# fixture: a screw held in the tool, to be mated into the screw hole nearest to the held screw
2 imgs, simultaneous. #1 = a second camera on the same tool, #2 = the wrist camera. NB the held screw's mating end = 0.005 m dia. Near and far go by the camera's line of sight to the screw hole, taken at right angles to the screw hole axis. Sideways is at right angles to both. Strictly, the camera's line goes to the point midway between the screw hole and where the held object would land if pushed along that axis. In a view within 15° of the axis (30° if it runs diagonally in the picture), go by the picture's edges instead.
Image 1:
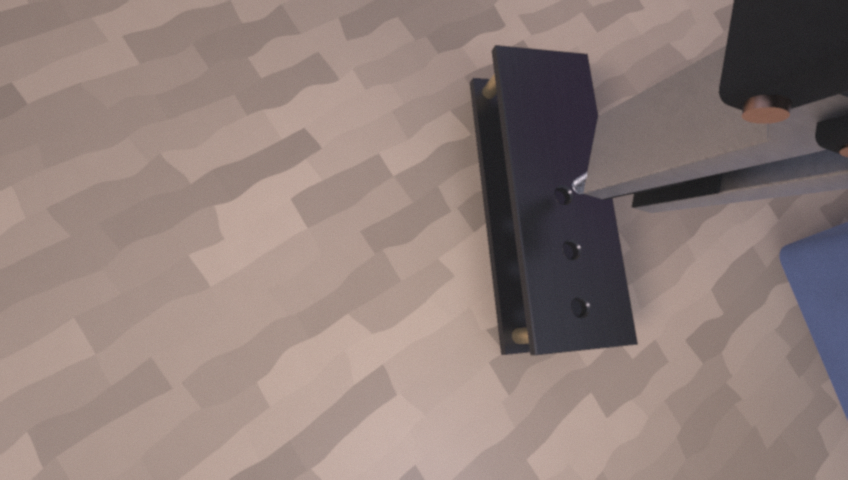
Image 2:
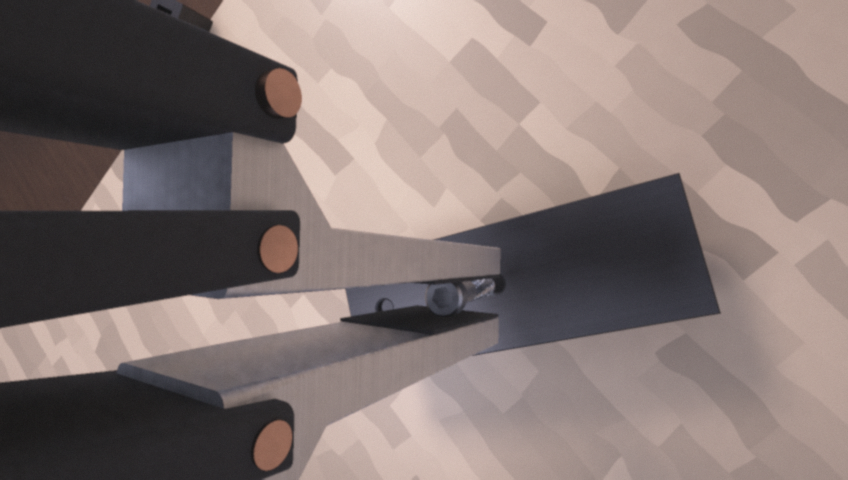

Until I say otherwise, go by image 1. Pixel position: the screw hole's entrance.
(563, 195)
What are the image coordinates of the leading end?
(579, 186)
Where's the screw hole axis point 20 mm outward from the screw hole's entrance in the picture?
(603, 172)
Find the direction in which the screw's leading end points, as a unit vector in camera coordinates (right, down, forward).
[-0.27, 0.22, 0.94]
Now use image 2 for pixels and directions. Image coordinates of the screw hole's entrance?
(494, 284)
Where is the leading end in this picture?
(485, 285)
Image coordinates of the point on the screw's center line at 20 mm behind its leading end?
(462, 292)
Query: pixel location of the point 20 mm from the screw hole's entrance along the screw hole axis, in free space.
(474, 289)
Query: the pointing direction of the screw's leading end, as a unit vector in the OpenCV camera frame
[0.38, 0.02, 0.93]
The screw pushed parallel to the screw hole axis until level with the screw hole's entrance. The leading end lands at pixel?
(493, 283)
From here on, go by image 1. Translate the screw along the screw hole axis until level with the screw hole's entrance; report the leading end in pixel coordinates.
(563, 195)
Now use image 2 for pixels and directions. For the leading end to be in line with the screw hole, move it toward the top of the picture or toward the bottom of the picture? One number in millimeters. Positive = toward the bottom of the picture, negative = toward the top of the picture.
+0.1
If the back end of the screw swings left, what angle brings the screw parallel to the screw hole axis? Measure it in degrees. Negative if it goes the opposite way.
0
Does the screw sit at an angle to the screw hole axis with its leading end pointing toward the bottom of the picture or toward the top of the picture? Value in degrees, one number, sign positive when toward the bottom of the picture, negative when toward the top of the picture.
0
